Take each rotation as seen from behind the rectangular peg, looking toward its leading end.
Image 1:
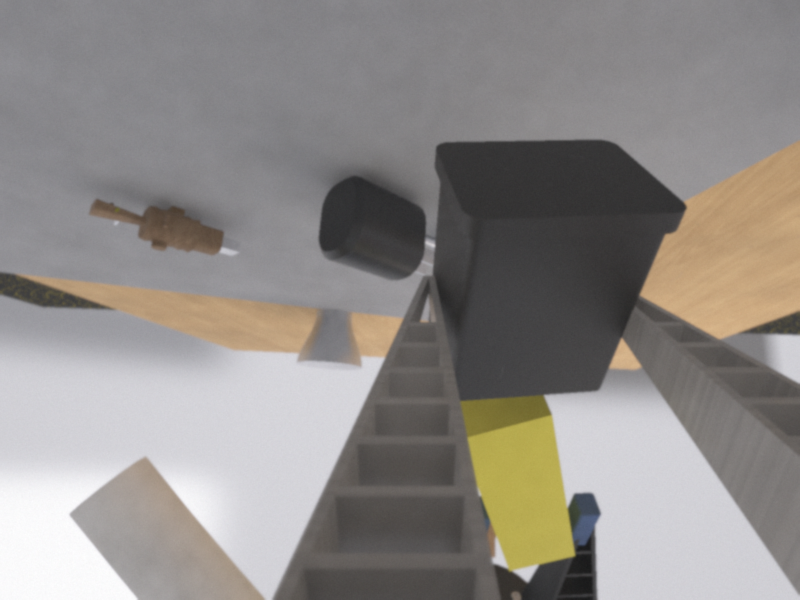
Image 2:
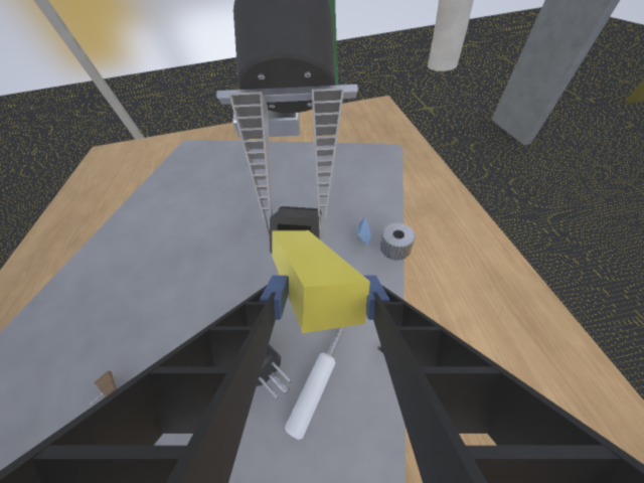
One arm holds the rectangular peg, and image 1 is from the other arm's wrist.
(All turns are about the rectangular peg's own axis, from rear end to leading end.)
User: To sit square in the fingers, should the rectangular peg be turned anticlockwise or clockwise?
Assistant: anticlockwise
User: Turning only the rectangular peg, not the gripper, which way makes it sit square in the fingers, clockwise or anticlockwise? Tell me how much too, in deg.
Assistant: anticlockwise, 3 degrees
